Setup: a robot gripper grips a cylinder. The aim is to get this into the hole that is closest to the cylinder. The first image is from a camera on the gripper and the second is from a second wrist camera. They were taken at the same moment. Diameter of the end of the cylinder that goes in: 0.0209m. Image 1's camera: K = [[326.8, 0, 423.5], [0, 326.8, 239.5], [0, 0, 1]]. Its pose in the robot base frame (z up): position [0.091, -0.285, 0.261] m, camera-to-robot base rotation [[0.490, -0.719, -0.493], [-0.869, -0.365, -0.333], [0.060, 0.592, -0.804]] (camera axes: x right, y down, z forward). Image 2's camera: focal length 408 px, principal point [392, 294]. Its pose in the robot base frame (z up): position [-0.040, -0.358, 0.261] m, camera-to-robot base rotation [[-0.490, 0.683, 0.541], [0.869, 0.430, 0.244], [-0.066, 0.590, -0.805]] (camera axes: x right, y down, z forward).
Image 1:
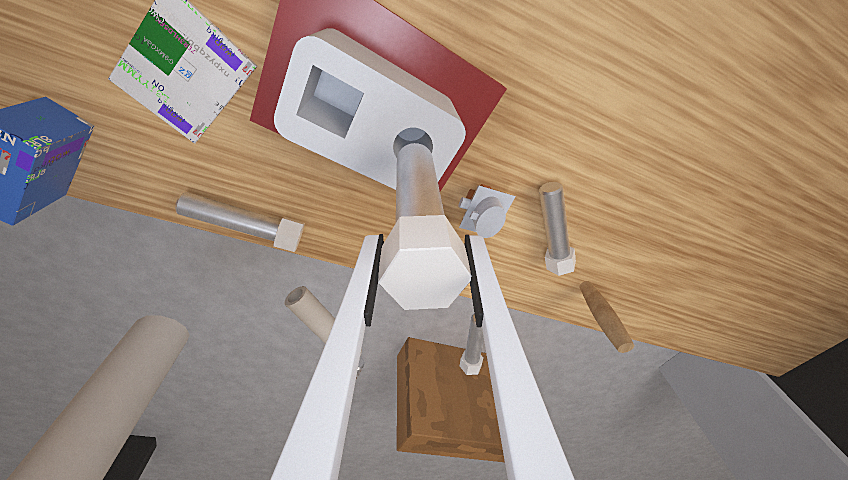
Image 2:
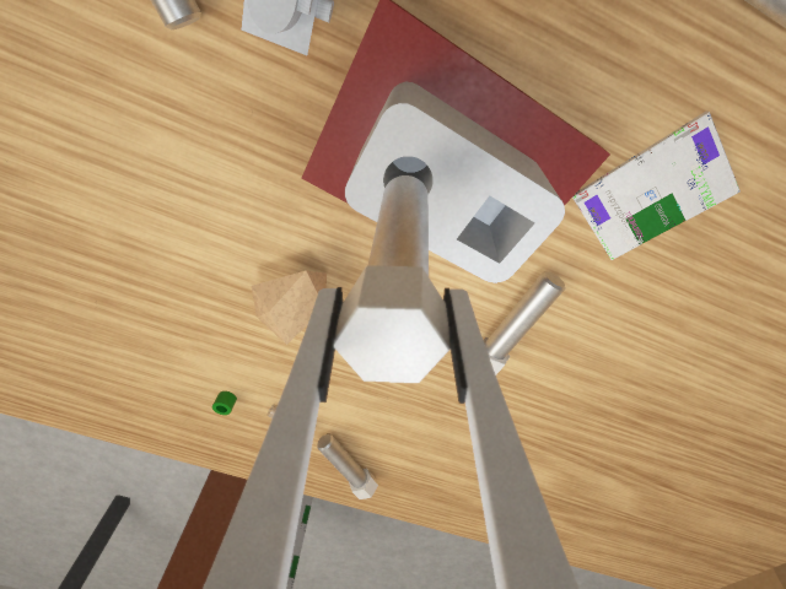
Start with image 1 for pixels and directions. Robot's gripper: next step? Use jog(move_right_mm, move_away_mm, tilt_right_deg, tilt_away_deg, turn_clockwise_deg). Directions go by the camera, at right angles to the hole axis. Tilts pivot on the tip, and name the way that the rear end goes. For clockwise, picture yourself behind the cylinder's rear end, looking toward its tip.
jog(-0.3, -0.1, 0, 0, 0)
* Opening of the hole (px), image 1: [413, 147]
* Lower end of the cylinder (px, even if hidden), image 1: [414, 159]
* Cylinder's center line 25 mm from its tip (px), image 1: [416, 178]
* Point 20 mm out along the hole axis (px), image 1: [414, 160]
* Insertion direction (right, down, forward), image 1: [-0.06, -0.59, 0.80]
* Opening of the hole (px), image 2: [408, 181]
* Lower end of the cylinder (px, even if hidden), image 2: [405, 195]
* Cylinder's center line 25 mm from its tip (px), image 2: [403, 219]
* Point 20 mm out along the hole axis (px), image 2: [406, 196]
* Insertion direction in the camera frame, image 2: [0.07, -0.59, 0.80]
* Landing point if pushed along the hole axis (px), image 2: [407, 181]
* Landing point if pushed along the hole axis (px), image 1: [413, 147]
